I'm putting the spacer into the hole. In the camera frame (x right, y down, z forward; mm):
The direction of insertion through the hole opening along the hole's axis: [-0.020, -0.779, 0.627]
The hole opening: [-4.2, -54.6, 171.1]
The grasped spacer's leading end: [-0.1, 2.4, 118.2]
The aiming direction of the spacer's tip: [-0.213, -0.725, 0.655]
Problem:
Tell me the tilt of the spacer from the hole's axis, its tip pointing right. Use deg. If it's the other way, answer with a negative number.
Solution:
-11
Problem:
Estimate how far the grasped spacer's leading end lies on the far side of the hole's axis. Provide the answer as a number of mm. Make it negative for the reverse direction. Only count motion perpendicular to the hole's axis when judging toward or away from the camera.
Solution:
-5.5
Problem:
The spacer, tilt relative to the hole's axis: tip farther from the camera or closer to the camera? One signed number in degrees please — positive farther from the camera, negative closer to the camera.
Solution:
3
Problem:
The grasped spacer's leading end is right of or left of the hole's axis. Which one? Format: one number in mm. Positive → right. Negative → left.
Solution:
2.5
